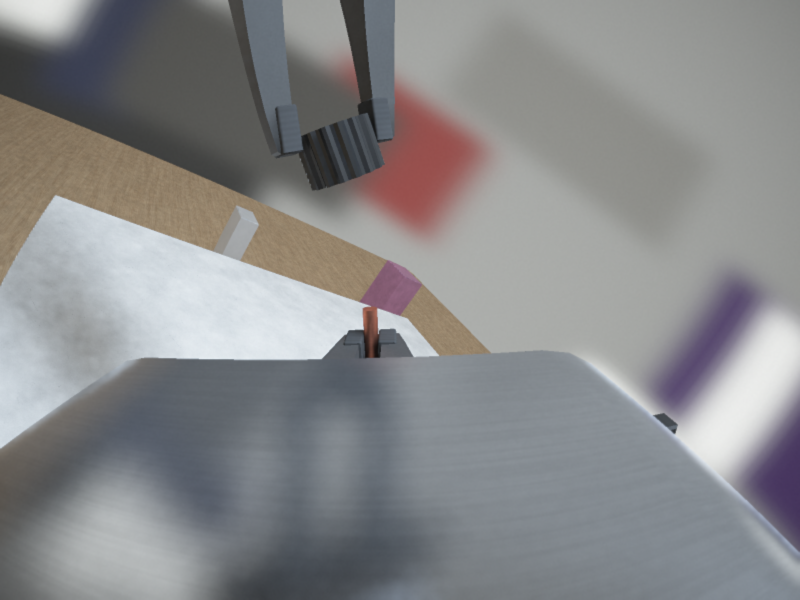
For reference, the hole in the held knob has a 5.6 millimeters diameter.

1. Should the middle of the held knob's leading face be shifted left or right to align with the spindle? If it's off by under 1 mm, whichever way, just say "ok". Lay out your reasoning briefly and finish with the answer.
Leading end at (348, 176), spindle at (369, 308)
Gap along the axis ≈ 45.7 mm
Pushed straight on, it lands at (354, 314)
Its miss has a component of 15.1 px left
Scale that way ≈ 2.9 px/mm
Offset = 15.1 / 2.9 = 5.2 mm
Answer: right
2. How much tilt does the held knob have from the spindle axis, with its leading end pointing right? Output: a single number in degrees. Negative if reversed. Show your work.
Leading end at (348, 176)
10 mm back along its center line: (337, 147)
If it were straight, that would be at (347, 145)
The difference has a component of 9.4 px left
At about 3.2 px/mm, that's 9.4 / 3.2 = 2.9 mm
Its tail end leans asin(2.9 / 10) = 17° that way, so its leading end points right
Answer: 17
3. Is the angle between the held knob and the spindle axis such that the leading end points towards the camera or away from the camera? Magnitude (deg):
away, 9°
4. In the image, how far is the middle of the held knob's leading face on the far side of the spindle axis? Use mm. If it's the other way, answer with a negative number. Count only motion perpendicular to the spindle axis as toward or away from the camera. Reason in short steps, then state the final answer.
Leading end at (348, 176), spindle at (369, 308)
Gap along the axis ≈ 45.7 mm
Pushed straight on, it lands at (354, 314)
Its miss has a component of 5.3 px towards the camera
Scale that way ≈ 0.89 px/mm
Offset = 5.3 / 0.89 = 6.0 mm
Answer: -6.0
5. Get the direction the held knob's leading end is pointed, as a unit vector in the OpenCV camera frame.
[0.30, 0.85, 0.43]
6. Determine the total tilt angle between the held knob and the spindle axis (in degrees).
19°
